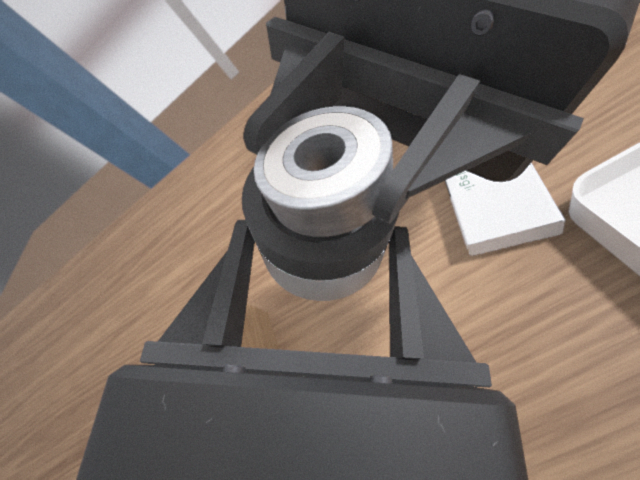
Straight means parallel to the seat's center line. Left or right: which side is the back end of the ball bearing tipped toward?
Left
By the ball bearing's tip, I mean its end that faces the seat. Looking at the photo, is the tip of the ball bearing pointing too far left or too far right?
It's pointing too far right.
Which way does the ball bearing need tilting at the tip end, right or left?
Left
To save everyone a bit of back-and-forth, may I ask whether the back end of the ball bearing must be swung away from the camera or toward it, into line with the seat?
Toward
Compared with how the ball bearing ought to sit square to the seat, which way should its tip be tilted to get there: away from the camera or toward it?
Away from the camera
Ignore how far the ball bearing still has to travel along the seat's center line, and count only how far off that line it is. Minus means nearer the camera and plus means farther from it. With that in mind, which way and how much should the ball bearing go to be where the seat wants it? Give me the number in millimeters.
+5.1 mm
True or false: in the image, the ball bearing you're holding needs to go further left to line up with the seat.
True
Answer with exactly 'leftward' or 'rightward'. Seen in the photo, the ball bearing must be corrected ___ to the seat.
leftward
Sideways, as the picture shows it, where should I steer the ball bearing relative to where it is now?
Further left
